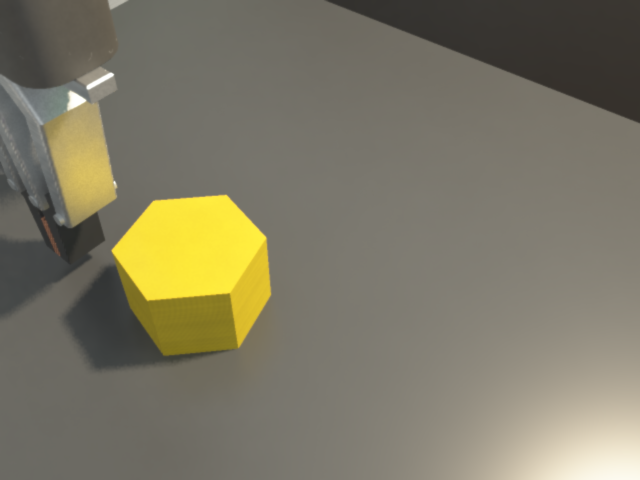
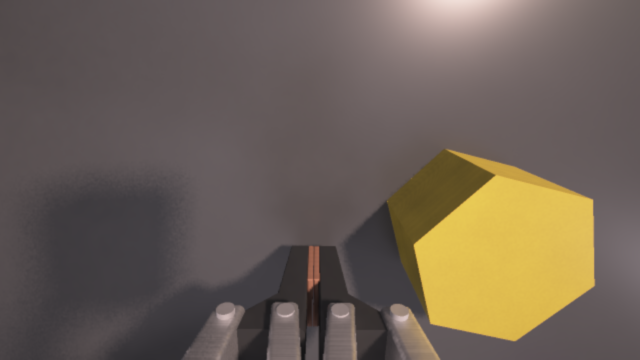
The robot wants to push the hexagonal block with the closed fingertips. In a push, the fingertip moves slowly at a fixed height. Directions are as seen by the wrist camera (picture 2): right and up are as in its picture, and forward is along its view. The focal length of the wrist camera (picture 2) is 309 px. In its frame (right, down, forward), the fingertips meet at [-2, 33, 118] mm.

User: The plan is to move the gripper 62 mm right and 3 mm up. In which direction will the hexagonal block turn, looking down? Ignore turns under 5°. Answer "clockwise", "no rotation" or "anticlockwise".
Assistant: anticlockwise
